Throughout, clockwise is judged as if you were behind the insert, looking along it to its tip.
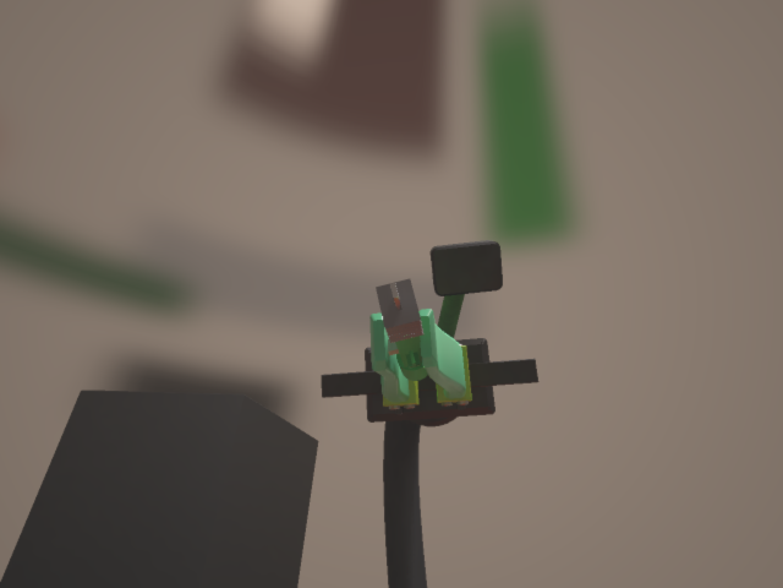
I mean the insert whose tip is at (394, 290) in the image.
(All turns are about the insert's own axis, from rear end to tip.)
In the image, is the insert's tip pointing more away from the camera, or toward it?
toward
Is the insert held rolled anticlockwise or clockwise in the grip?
clockwise
